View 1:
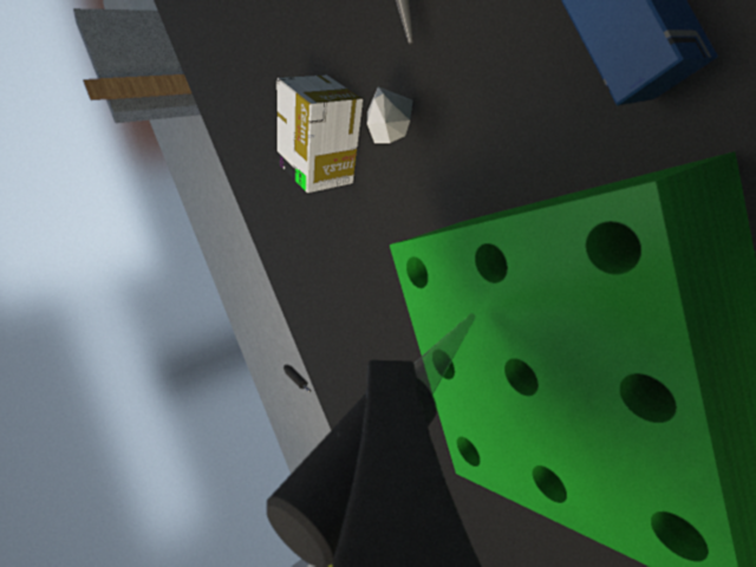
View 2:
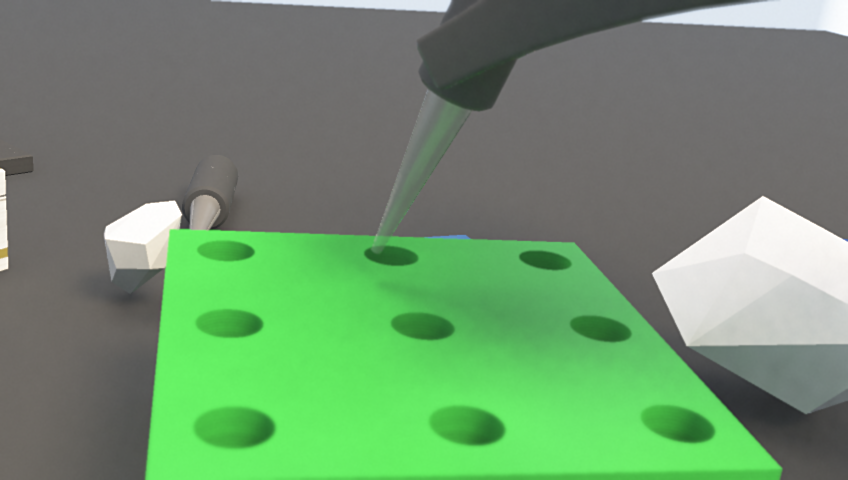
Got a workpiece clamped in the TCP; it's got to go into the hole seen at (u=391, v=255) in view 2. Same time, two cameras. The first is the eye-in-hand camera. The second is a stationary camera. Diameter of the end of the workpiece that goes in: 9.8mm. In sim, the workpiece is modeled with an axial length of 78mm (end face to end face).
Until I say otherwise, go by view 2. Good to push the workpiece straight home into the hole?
Not yet. Tilt the workpiece's back end 18° to the left and 8° further from the camera, pivoting on its tip. Shift the workpiece 3 mm to the right and 15 mm further from the camera. Then slide it straight in.
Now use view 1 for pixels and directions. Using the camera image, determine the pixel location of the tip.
[472, 316]
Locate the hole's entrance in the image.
[490, 263]
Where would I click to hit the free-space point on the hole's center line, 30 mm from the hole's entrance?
[412, 295]
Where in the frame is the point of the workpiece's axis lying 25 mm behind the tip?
[434, 363]
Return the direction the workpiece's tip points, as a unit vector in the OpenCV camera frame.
[0.56, -0.44, 0.70]
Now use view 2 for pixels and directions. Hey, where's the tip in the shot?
[375, 250]
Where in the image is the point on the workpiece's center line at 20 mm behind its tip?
[415, 170]
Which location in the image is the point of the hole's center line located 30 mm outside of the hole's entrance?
[405, 124]
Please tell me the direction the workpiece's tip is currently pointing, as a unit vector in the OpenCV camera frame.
[-0.41, 0.80, 0.43]
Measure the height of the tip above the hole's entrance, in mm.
6
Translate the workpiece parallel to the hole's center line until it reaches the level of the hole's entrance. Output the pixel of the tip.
[373, 279]
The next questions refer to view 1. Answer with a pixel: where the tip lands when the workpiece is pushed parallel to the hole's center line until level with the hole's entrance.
[487, 309]
